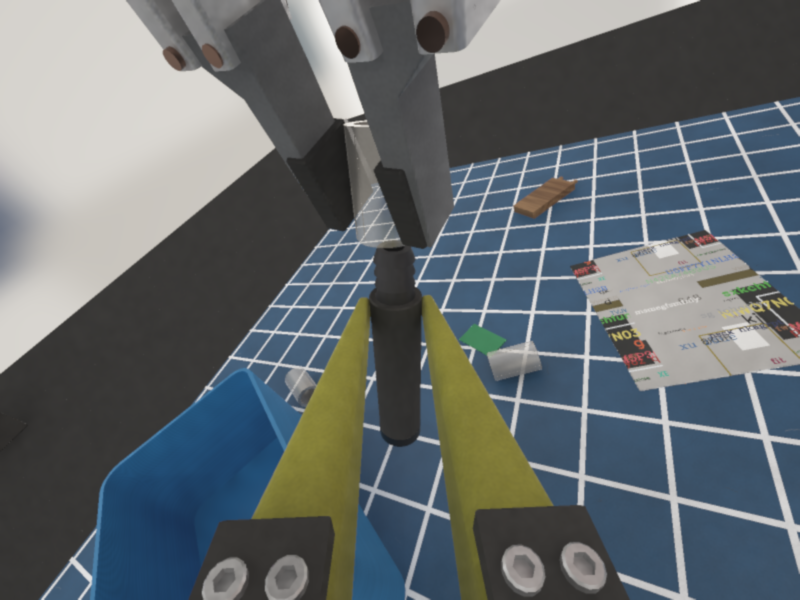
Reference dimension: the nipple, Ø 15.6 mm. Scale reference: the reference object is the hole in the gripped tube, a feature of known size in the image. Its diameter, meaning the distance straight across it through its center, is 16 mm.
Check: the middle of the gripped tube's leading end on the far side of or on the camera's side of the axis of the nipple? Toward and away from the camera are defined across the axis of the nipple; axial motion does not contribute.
camera's side
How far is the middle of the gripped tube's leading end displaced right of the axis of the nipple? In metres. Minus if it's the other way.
-0.002
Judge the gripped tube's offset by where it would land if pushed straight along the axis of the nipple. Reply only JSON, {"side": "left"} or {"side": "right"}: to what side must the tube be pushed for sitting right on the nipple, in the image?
{"side": "right"}
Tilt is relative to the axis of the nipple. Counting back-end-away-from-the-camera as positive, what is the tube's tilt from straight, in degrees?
2 degrees
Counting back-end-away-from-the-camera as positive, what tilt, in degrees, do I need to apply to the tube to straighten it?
-2 degrees
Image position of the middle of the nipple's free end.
[393, 247]
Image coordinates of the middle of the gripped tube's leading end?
[388, 235]
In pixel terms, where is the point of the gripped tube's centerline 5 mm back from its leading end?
[387, 221]
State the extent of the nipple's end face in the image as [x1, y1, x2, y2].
[376, 240, 410, 254]
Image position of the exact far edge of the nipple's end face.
[393, 240]
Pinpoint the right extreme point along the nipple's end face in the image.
[410, 246]
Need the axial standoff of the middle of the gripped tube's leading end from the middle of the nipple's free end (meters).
0.007 m
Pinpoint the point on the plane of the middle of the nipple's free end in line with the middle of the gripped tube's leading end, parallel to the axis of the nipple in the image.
[389, 254]
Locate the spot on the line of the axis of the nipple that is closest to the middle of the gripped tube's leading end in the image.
[393, 229]
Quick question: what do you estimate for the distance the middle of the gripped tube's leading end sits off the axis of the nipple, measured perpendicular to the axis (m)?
0.006 m
